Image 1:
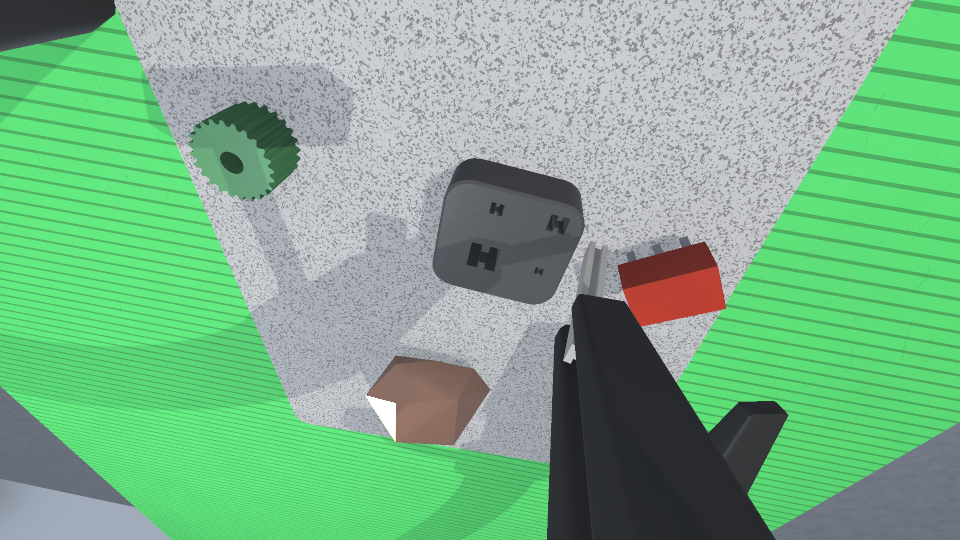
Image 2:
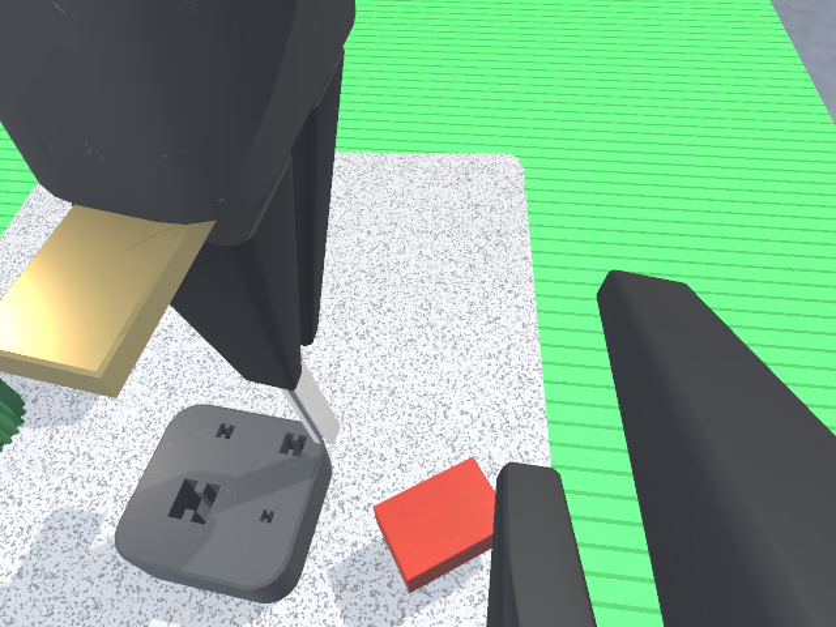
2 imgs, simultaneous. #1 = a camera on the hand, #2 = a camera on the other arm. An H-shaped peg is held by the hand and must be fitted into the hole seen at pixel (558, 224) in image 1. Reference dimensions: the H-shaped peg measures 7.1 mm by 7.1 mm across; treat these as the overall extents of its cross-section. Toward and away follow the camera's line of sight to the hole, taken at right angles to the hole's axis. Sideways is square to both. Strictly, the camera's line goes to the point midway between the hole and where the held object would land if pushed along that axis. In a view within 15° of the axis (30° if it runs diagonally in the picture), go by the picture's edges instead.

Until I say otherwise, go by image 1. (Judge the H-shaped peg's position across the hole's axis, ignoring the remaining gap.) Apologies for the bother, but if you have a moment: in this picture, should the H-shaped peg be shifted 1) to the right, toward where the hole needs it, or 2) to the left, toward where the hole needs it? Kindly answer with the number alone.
2

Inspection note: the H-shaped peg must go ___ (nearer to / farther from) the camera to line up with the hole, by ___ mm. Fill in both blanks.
Nearer to, 6 mm

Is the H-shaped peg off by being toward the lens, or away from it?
Away from the lens, 6 mm.

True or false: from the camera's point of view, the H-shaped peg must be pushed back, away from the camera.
False

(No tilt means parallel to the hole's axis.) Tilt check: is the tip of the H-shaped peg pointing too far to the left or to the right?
right

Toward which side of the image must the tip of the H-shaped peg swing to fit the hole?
Left

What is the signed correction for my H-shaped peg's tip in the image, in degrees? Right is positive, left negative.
-8.6°

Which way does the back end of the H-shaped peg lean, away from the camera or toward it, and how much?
Toward the camera, 7.8 degrees.
